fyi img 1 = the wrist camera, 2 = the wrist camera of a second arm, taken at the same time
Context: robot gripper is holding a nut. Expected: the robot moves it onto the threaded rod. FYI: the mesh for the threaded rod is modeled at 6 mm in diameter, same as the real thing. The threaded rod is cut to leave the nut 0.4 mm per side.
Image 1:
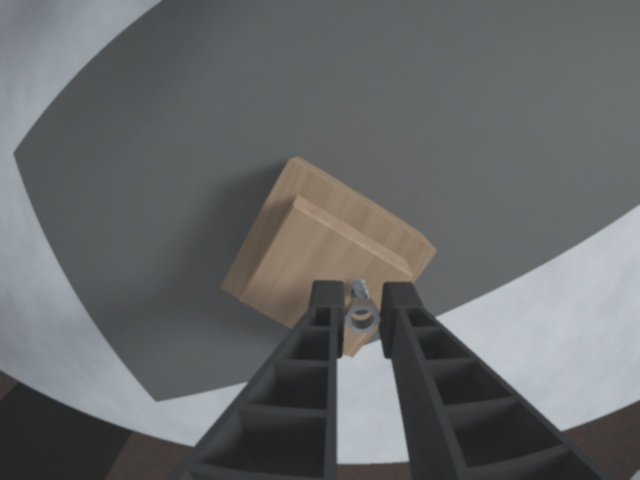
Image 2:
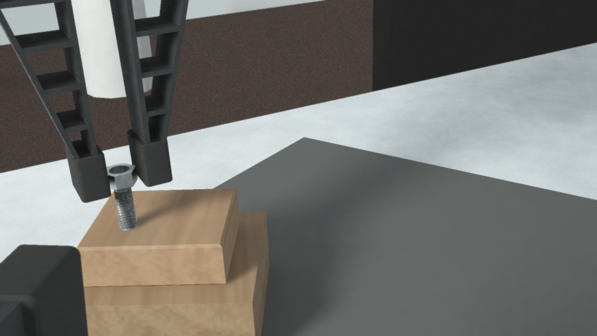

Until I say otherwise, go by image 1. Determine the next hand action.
It's lined up and straight, so push it straight on.
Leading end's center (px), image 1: x=361, y=310
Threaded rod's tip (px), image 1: x=361, y=308
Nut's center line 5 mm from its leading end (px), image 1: x=362, y=319
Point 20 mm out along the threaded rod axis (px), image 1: x=366, y=348
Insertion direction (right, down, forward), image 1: [0.03, -0.31, 0.95]
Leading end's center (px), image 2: x=121, y=183
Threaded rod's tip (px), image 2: x=122, y=187
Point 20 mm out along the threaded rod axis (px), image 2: x=112, y=131
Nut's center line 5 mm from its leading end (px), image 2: x=119, y=169
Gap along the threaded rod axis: 1.3 mm
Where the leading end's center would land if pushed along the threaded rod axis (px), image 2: x=122, y=187
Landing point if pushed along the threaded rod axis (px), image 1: x=360, y=308

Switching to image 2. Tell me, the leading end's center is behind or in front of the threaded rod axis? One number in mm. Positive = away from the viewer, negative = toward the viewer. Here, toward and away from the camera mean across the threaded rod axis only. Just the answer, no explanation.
0.2
